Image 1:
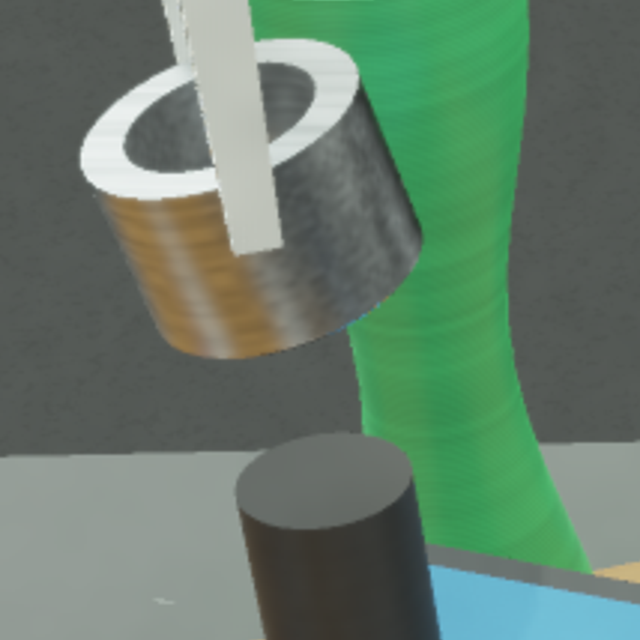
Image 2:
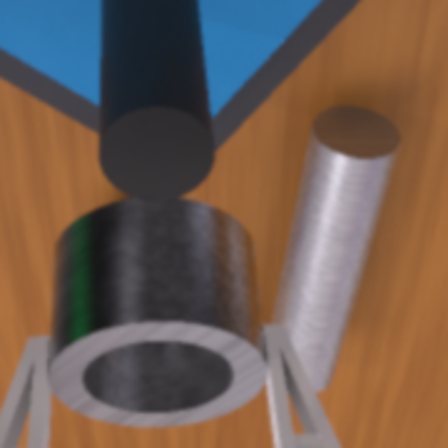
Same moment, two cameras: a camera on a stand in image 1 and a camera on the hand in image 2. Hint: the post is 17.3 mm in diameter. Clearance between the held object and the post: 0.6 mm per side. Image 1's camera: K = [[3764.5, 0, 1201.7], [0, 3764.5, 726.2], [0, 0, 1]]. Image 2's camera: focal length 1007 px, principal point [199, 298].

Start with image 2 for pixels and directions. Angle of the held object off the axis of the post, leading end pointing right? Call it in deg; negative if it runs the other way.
1
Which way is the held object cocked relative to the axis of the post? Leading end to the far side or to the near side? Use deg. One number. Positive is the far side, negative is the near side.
-11
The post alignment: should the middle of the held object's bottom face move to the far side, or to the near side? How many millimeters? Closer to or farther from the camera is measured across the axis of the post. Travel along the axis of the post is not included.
far side, 0.5 mm
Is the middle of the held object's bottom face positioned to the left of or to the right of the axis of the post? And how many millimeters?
left, 0.9 mm
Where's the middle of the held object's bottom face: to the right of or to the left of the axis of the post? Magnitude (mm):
left, 0.9 mm
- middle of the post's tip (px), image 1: [323, 480]
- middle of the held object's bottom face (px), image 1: [290, 277]
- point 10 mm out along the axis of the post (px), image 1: [307, 393]
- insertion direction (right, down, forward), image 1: [0.02, 0.80, 0.60]
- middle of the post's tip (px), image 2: [157, 156]
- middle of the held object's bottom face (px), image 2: [154, 258]
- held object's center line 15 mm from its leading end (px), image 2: [157, 357]
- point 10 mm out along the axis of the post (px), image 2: [159, 199]
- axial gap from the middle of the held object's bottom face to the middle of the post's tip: 22.4 mm
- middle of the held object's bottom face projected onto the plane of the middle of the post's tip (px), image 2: [150, 153]
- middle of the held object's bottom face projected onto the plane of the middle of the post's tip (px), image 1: [327, 474]
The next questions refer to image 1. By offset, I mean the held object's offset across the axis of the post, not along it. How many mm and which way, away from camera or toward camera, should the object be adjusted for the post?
0.9 mm toward the camera.
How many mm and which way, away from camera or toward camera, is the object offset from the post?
0.9 mm away from the camera.
